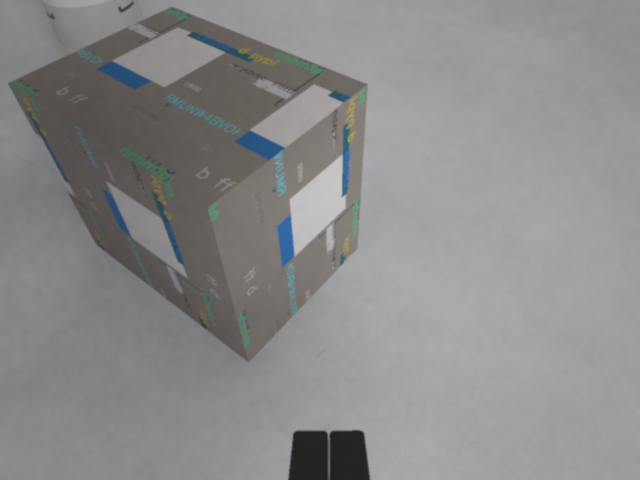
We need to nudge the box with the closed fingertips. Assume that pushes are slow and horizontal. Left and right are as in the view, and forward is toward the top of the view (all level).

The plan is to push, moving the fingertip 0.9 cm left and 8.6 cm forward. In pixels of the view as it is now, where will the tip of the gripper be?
(295, 164)

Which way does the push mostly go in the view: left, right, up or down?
up

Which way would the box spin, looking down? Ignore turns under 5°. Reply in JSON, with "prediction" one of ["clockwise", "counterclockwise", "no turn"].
{"prediction": "counterclockwise"}

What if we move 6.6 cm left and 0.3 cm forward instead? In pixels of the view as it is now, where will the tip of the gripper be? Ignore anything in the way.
(8, 431)
